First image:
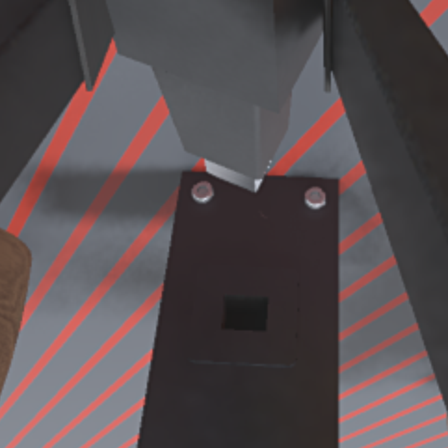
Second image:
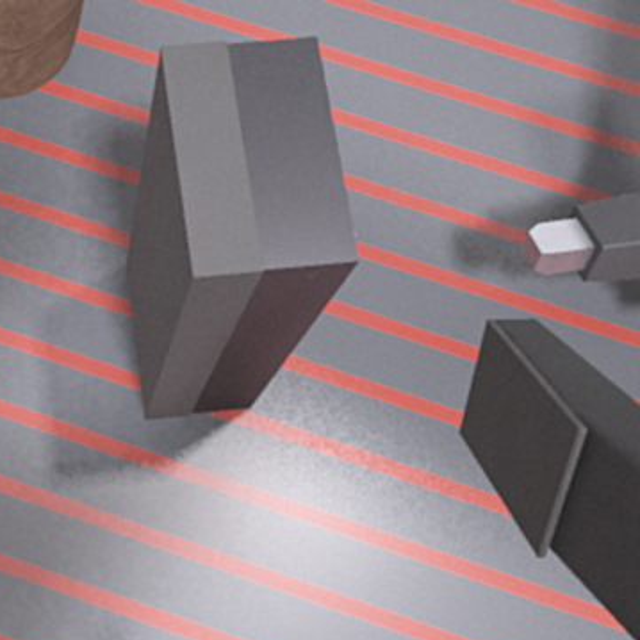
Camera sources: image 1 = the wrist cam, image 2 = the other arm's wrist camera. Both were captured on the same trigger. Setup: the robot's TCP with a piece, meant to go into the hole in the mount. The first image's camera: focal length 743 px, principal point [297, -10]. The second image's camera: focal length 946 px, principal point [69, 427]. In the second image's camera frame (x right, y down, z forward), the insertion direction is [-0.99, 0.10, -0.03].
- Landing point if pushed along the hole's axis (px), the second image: [271, 274]
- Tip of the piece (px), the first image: [241, 171]
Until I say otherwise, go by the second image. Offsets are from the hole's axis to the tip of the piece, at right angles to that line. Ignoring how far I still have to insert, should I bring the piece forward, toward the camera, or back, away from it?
I should bring it forward.
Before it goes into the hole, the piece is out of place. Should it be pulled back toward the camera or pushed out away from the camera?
Pulled back
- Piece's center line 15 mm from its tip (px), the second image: [606, 240]
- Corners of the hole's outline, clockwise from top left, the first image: [224, 294], [268, 296], [266, 331], [220, 329]
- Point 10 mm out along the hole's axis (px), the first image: [244, 292]
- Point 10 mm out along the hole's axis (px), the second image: [324, 265]
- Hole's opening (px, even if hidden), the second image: [273, 270]
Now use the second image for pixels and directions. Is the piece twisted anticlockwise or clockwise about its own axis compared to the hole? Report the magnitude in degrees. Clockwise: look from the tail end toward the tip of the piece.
Clockwise, 22 degrees
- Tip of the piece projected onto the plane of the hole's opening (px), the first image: [246, 305]
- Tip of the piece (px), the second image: [531, 250]
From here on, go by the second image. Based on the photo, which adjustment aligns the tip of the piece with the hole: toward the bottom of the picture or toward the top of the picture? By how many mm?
Up, 0.7 mm
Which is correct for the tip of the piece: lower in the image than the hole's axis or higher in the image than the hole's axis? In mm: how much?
Lower, 0.7 mm
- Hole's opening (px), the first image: [245, 312]
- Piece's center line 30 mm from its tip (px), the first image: [224, 48]
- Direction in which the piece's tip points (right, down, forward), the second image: [-0.99, 0.14, -0.02]
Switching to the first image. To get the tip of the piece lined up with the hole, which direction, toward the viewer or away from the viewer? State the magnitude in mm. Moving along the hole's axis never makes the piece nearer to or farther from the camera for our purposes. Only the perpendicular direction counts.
Toward, 1.5 mm
